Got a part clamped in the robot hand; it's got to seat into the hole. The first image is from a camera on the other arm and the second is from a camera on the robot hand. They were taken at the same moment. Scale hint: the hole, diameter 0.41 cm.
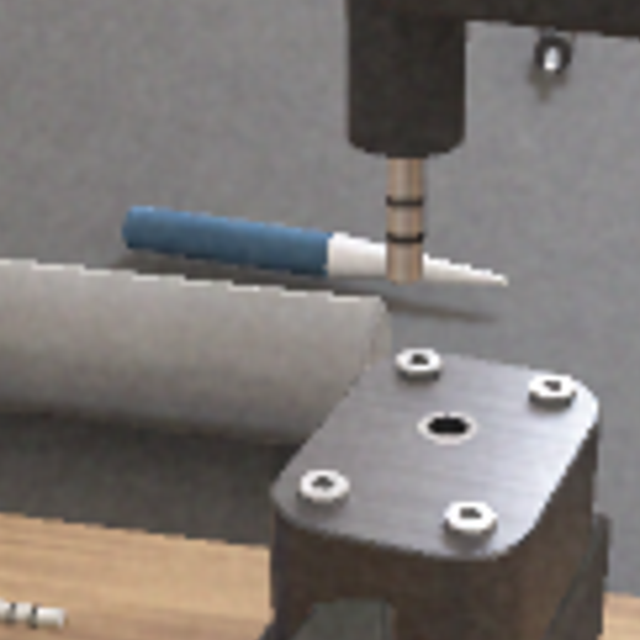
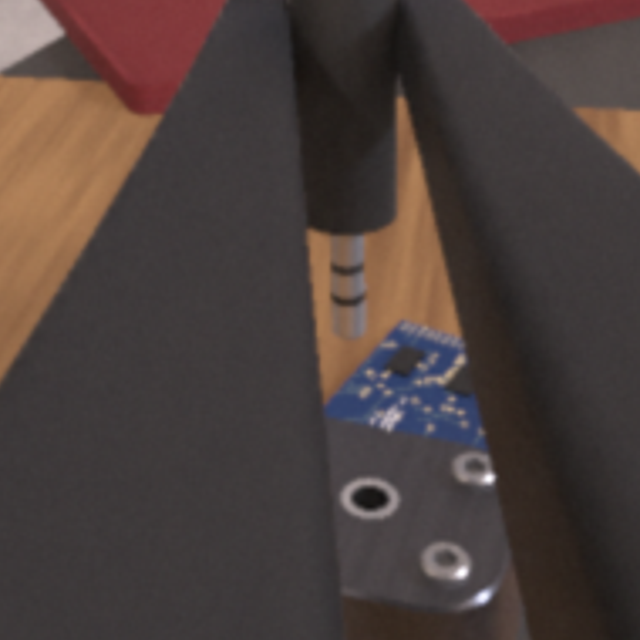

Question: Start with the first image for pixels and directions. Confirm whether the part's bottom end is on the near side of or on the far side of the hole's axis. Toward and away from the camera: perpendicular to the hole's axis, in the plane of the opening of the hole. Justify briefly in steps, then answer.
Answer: The first image: tip at (405, 279), hole at (448, 427)
The second image: tip at (348, 333), hole at (370, 498)
Let g be the gap along the axis, d the offset away from the first image's camera, and s the offset to the right in the first image
s ≈ -4.6 mm
In the first image it looks 13.4 mm out along the axis: 0.87 g + 0.49 d + 0.01 s = 13.4
In the second image it looks -2.1 mm across the axis (right is positive): 1.0 d + 0.05 s = -2.1
Solving: g = 16.5 mm, d = -1.9 mm
So: near side
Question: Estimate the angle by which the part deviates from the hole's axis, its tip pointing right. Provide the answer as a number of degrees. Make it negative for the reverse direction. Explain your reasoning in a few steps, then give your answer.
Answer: Tip at (405, 279)
20 mm back along its center line: (405, 71)
If it were straight, that would be at (410, 70)
The difference has a component of 4.9 px left
At about 11.51 px/mm, that's 4.9 / 11.51 = 0.4 mm
Its tail end leans asin(0.4 / 20) = 1° that way, so its tip points right
So: 1
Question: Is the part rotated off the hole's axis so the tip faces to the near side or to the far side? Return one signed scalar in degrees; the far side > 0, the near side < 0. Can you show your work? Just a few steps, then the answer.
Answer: If it were straight, the part would be seen about 65° from end-on
It's seen about 64° from end-on
Its tail end leans 65 - 64 = 1° to the near side, so its tip points to the far side
So: 1
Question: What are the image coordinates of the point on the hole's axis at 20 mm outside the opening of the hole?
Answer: (456, 237)
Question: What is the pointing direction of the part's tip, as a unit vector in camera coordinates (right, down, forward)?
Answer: [-0.01, 0.86, 0.52]
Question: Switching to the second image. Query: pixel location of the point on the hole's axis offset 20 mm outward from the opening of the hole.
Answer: (368, 329)
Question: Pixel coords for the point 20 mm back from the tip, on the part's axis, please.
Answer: (344, 156)
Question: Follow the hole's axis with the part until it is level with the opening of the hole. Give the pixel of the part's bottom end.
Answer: (350, 469)
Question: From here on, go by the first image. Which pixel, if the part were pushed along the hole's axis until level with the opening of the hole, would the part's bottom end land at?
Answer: (400, 435)
